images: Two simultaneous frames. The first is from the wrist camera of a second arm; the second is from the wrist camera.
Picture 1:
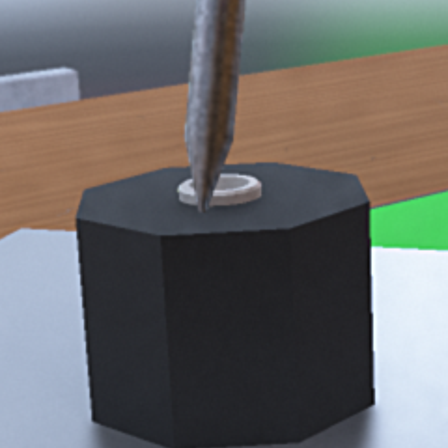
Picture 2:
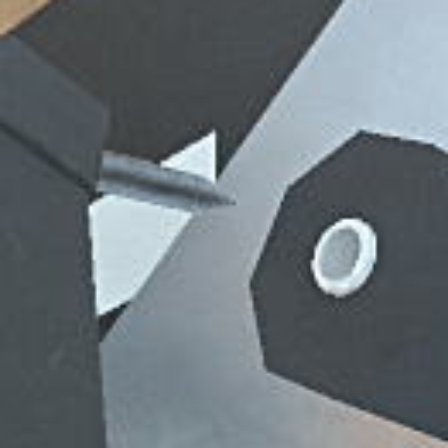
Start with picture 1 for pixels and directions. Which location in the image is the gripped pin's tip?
(202, 212)
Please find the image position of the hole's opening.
(219, 183)
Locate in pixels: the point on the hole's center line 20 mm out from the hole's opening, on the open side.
(211, 33)
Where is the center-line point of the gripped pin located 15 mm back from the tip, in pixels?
(213, 84)
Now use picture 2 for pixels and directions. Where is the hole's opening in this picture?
(339, 254)
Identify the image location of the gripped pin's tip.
(233, 203)
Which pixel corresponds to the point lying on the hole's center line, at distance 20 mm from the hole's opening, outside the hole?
(237, 206)
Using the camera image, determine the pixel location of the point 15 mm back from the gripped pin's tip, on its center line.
(171, 188)
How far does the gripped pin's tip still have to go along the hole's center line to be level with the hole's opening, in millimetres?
2.4 mm
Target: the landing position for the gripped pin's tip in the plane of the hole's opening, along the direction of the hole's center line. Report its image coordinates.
(244, 209)
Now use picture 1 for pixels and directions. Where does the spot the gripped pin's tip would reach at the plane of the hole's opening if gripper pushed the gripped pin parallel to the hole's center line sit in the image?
(203, 232)
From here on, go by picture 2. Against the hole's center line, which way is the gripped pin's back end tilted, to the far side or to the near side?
Near side
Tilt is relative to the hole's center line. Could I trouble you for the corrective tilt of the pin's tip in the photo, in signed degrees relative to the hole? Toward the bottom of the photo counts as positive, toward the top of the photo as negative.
+7°
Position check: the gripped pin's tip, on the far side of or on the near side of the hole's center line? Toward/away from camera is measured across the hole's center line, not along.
Far side
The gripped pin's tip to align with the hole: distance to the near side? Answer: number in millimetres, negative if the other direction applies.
+24.7
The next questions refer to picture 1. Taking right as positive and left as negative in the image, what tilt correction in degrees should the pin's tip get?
8°
